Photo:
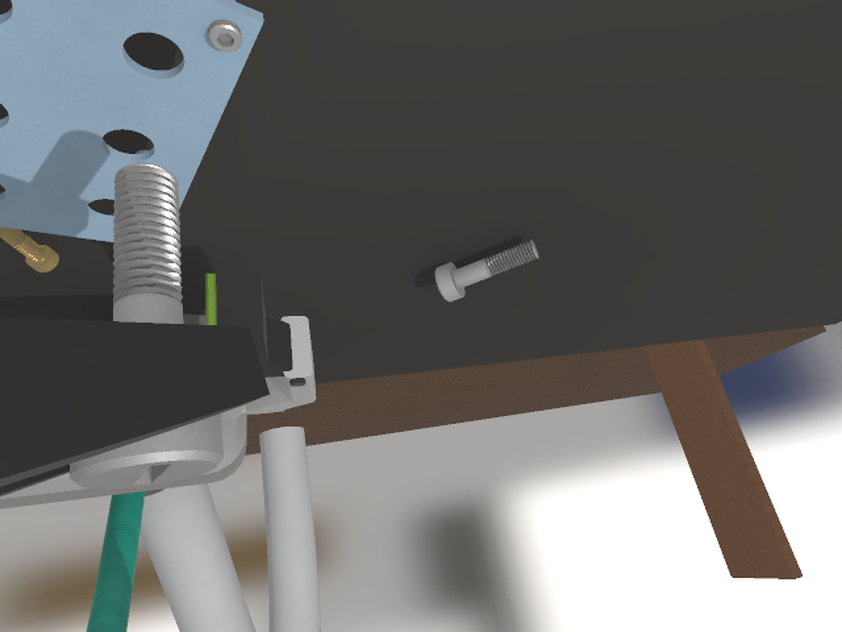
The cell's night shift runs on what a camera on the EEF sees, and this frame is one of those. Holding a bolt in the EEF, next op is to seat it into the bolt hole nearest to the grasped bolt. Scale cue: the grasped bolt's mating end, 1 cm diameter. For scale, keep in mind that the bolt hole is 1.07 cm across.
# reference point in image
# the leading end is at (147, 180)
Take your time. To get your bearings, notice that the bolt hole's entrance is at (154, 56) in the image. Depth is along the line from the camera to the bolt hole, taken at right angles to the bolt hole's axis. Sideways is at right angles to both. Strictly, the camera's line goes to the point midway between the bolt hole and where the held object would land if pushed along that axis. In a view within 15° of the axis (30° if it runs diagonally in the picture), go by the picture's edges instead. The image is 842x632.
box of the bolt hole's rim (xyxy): [122, 32, 184, 78]
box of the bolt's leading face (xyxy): [115, 161, 177, 197]
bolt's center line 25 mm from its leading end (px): (148, 309)
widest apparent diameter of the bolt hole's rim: 64 px
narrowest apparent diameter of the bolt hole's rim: 43 px
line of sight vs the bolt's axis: 52.0°
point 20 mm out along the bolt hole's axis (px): (155, 138)
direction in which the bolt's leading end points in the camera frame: [-0.20, -0.91, 0.37]
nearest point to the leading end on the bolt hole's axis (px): (155, 176)
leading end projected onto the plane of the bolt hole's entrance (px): (146, 60)
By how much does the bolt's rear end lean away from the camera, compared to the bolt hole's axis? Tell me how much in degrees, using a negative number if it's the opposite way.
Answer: -0.5
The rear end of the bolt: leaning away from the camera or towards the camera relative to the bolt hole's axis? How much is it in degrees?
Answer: 0.5° towards
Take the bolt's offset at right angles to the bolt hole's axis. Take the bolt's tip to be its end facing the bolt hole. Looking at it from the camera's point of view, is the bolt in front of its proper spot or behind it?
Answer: behind
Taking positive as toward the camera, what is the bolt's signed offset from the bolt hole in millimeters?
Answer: -1 mm
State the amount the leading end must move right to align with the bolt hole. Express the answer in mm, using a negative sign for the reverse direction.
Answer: 1
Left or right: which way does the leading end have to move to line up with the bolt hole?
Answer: right
